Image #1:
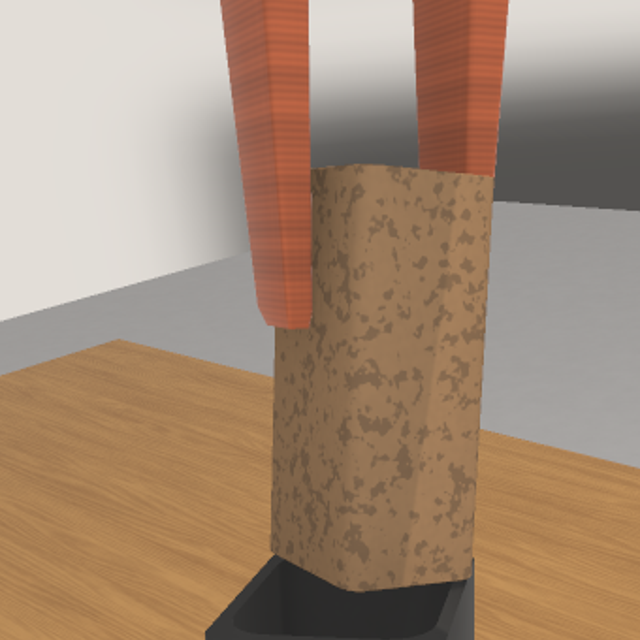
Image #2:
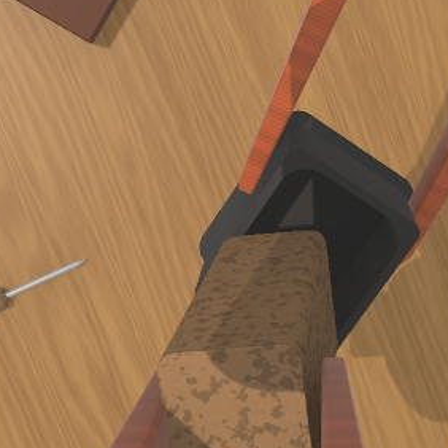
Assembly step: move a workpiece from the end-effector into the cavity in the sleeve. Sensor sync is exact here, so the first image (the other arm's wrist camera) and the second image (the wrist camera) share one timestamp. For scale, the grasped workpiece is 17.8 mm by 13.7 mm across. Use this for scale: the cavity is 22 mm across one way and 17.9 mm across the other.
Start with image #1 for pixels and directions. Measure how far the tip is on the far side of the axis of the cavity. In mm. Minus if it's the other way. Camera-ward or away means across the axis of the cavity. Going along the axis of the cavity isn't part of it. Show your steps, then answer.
Image #1: tip at (367, 563), cavity at (351, 592)
Image #2: tip at (280, 297), cavity at (307, 263)
Let g be the gap along the axis, d the offset away from image #1's camera, and s the offset to the right in image #1
s ≈ 1.7 mm
In image #1 it looks 2.7 mm out along the axis: 0.94 g + 0.34 d = 2.7
In image #2 it looks 4.5 mm out along the axis: 0.29 g + 0.88 d - 0.37 s = 4.5
Solving: g = 0.9 mm, d = 5.5 mm
Answer: 5.5
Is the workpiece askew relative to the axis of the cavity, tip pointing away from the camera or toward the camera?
Toward
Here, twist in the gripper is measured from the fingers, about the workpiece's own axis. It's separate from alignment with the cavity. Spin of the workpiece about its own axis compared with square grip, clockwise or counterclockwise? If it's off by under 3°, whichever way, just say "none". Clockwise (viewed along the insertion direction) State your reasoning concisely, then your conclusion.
Across its tip, its midline runs from (303, 569) to (428, 556)
Square in the fingers, that would run from (300, 568) to (431, 558)
So it's rolled about 5° counterclockwise
Answer: Counterclockwise
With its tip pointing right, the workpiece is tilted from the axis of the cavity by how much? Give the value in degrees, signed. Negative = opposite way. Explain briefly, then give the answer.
Tip at (367, 563)
30 mm back along its center line: (380, 242)
If it were straight, that would be at (358, 242)
The difference has a component of 22.8 px right
At about 11.14 px/mm, that's 22.8 / 11.14 = 2.0 mm
Its tail end leans asin(2.0 / 30) = 4° that way, so its tip points left
Answer: -4
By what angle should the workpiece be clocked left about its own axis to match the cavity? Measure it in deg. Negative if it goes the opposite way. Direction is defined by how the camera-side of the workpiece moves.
41
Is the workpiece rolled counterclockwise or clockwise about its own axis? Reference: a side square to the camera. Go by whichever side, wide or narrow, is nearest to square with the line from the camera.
Counterclockwise
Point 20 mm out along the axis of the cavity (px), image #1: (343, 375)
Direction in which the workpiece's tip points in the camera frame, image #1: [-0.05, 0.98, 0.21]
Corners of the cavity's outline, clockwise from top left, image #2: (297, 157), (411, 232), (316, 363), (203, 293)
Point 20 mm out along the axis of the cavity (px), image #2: (308, 316)
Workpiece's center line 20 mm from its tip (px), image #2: (260, 363)
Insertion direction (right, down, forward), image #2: [-0.07, -0.24, 0.97]
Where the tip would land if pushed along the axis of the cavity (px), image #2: (280, 295)
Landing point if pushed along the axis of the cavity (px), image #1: (368, 572)
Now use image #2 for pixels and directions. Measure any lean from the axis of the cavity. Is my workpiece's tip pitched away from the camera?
No.
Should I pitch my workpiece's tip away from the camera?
Yes.
